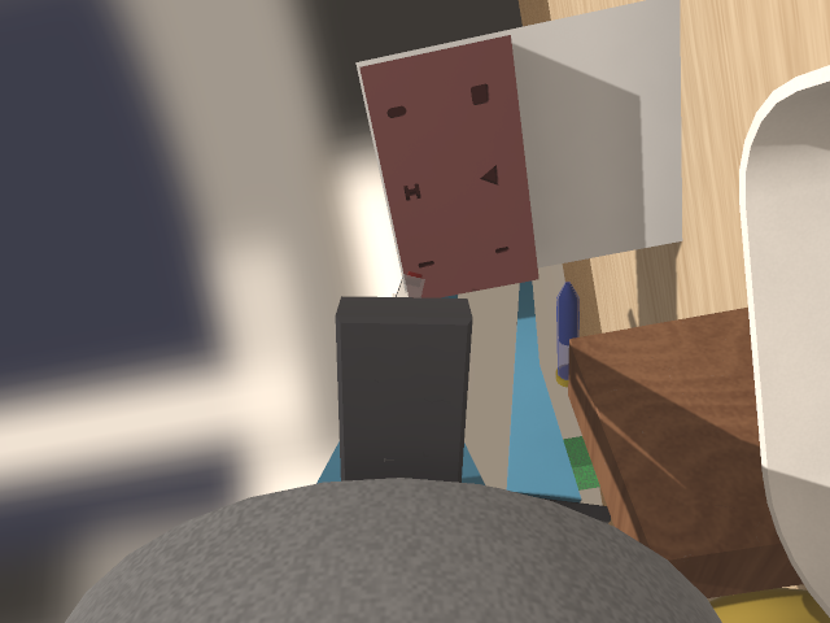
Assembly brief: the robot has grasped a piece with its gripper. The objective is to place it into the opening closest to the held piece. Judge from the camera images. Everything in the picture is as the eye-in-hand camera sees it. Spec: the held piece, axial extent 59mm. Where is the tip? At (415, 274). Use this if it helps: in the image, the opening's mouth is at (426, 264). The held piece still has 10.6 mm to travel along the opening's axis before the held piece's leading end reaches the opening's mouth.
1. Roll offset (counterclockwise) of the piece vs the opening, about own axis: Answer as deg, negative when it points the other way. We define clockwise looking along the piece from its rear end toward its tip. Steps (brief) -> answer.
Across its tip, its midline runs from (408, 272) to (422, 276)
Matched to the opening, that would run from (408, 275) to (422, 273)
So it's rolled about 24° clockwise
So: -24
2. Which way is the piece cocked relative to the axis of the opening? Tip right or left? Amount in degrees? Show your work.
Tip at (415, 274)
20 mm back along its center line: (410, 291)
If it were straight, that would be at (416, 290)
The difference has a component of 5.7 px left
At about 2.56 px/mm, that's 5.7 / 2.56 = 2.2 mm
Its rear end leans asin(2.2 / 20) = 6° that way, so its tip points right
So: right, 6°
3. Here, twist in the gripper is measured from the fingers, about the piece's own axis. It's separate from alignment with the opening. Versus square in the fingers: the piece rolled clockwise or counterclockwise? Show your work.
Across its tip, its midline runs from (408, 272) to (422, 276)
Square in the fingers, that would run from (408, 273) to (422, 274)
So it's rolled about 12° clockwise
So: clockwise
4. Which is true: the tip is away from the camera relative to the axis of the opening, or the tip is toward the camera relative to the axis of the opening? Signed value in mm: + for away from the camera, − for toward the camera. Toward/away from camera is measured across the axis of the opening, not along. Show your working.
Tip at (415, 274), opening at (426, 264)
Gap along the axis ≈ 10.6 mm
Pushed straight in, it lands at (415, 266)
Its miss has a component of 1.2 px away from the camera
Scale that way ≈ 2.17 px/mm
Offset = 1.2 / 2.17 = 0.6 mm
So: +0.6
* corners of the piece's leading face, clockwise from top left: (408, 271), (422, 274), (422, 277), (408, 273)
